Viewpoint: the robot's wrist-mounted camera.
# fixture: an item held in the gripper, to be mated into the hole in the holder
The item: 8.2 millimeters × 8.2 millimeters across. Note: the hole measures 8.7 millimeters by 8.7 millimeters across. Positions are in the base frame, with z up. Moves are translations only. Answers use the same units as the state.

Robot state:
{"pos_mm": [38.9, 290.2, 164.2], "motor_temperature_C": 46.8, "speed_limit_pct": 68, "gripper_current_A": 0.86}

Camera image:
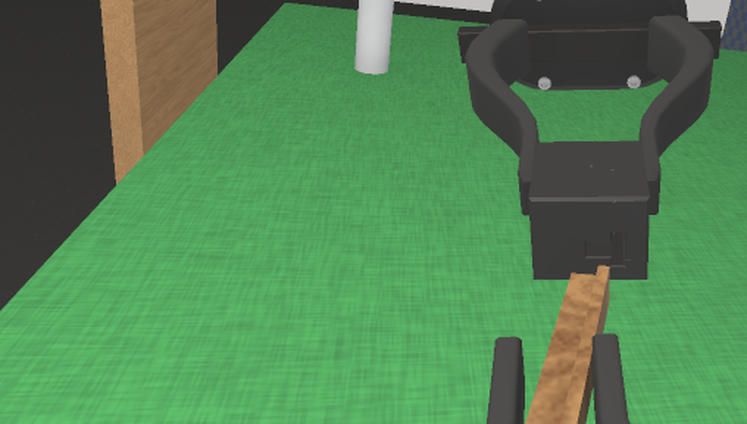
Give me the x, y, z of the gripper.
[38.9, 290.2, 164.2]
